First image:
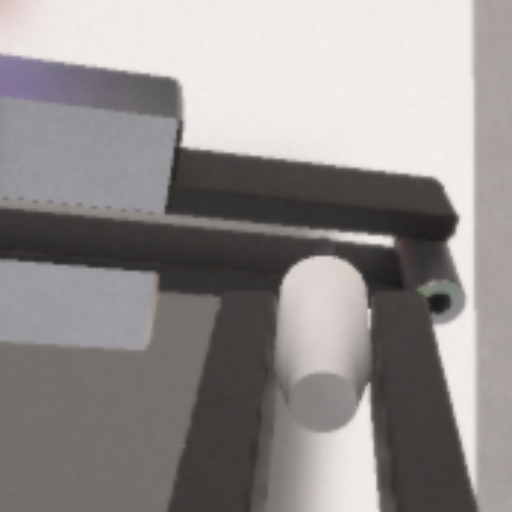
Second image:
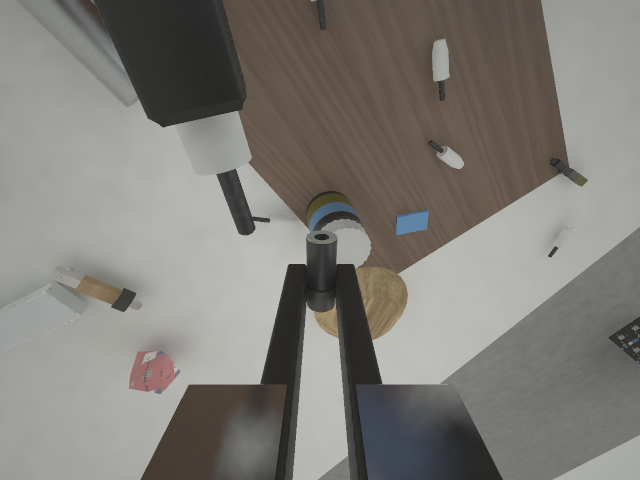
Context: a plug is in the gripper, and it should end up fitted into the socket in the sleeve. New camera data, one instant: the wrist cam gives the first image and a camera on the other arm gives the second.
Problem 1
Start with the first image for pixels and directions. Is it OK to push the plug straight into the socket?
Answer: No. Tilt the plug's back end 12° farther from the camera, pivoting on its tip. Move the plug 14 mm right and 23 mm farther from the camera. Then push it straight in.
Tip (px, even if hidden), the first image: (323, 247)
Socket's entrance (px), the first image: (438, 303)
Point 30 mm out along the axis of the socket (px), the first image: (481, 451)
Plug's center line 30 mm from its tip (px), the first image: (323, 366)
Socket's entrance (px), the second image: (321, 237)
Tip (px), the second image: (247, 232)
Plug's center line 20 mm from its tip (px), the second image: (210, 128)
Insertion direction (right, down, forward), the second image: [-0.01, 0.90, 0.44]
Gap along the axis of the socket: 12 mm
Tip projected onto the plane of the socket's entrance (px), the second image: (253, 281)
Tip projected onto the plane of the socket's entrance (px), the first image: (317, 201)
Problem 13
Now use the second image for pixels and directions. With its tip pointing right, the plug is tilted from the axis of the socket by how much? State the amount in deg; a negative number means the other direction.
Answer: +11
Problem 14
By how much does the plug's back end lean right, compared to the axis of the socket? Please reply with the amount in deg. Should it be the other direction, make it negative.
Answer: -11
